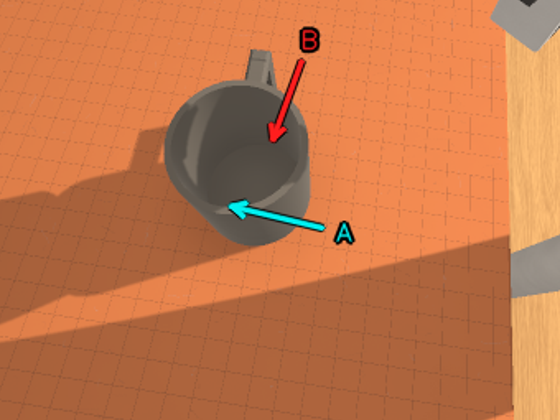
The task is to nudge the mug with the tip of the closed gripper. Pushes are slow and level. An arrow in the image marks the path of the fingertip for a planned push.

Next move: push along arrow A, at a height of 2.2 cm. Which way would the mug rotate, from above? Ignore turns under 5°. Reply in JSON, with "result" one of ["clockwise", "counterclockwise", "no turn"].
{"result": "clockwise"}
